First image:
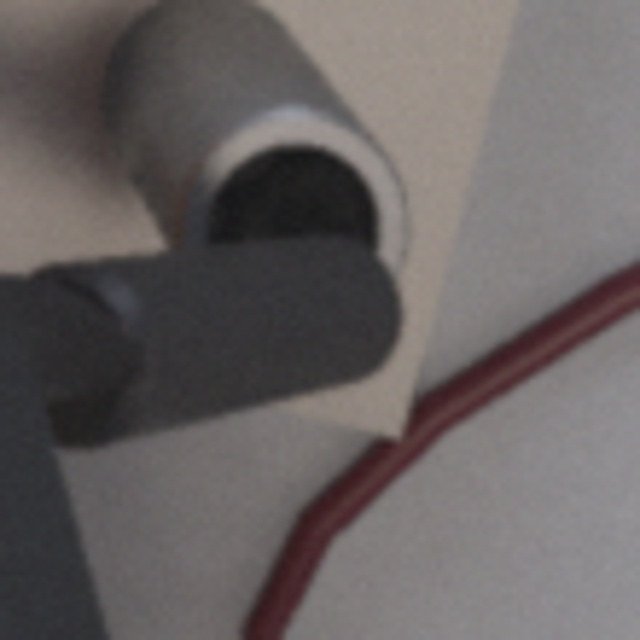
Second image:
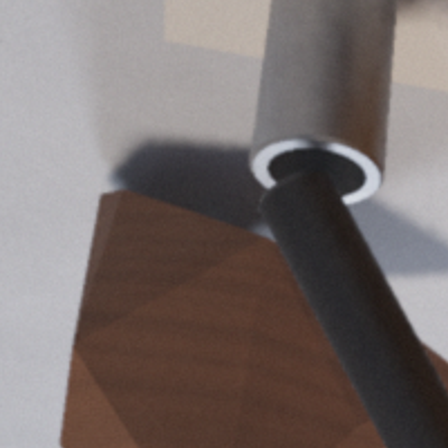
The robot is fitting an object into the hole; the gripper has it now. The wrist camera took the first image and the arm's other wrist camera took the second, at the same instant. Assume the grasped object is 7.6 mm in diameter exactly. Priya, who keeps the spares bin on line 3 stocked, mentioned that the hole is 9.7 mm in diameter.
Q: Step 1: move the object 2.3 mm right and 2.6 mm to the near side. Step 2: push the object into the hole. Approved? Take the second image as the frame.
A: No. That move goes the wrong way. Tilt the object's tail end 32° left and 10° to the near side, pivoting on its leading end. Move the object 2.3 mm right and 2.6 mm to the far side. Then push it straight in.
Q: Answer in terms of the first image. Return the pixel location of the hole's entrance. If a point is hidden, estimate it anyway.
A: (293, 231)
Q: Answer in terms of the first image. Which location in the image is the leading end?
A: (338, 308)
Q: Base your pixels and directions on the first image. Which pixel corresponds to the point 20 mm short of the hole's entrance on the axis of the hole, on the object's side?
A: (384, 373)
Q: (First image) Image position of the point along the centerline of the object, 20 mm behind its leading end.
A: (216, 330)
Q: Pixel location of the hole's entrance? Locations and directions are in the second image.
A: (317, 174)
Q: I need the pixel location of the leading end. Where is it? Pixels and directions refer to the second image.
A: (291, 185)
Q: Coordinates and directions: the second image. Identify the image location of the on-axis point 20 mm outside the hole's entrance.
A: (297, 358)
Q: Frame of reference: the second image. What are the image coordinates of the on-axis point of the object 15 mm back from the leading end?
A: (364, 321)
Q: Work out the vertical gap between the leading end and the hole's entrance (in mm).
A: 3.2
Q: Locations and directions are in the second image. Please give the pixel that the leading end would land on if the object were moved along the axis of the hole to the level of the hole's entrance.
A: (294, 157)
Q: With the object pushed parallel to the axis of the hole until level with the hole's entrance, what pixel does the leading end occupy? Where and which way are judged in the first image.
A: (324, 287)
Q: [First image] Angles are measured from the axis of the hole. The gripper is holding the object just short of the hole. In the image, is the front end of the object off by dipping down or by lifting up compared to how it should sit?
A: down
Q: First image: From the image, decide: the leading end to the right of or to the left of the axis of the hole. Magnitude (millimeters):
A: 1.7 mm right
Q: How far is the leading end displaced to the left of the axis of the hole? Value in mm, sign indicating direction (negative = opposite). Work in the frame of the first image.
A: -1.7
